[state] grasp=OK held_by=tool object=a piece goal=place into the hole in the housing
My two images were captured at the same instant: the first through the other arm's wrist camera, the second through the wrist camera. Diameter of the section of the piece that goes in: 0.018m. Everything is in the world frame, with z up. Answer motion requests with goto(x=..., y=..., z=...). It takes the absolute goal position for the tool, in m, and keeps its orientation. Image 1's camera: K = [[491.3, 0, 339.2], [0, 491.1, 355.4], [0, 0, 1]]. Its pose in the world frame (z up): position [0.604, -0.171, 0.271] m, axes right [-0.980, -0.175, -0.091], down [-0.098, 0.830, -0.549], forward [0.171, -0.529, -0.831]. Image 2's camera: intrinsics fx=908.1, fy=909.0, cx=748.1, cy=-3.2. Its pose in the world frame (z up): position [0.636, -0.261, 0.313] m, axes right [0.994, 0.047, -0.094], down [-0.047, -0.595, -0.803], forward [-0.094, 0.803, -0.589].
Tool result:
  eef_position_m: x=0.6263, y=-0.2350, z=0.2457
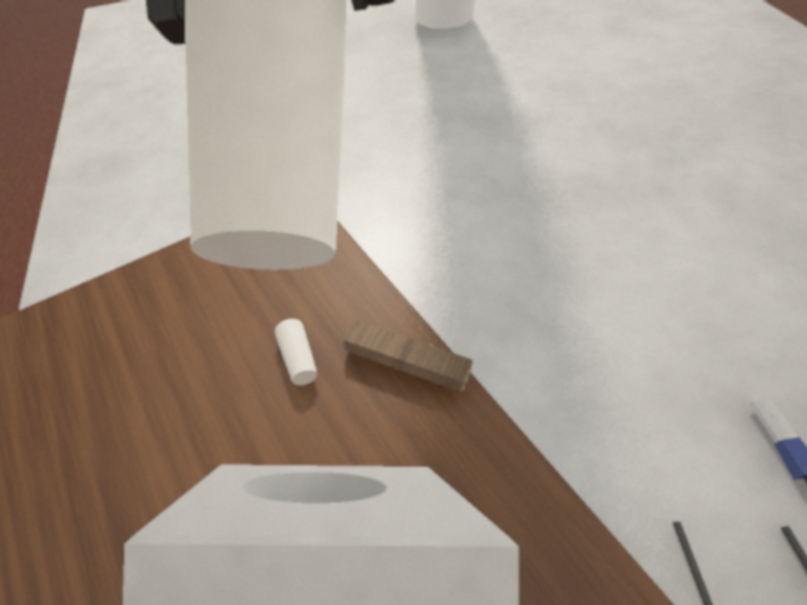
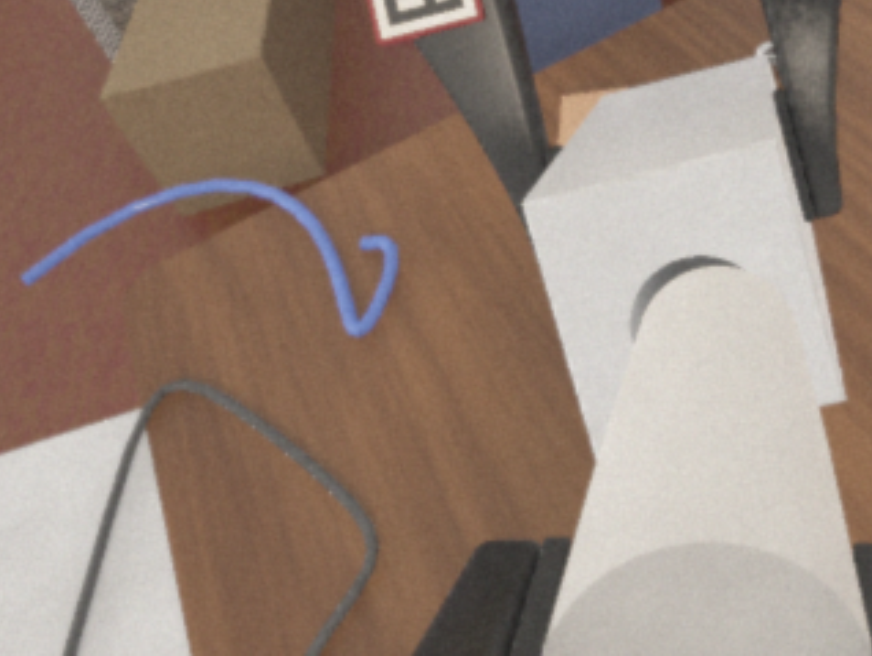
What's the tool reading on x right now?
0.6263
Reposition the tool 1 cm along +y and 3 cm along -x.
goto(x=0.5963, y=-0.2250, z=0.2457)
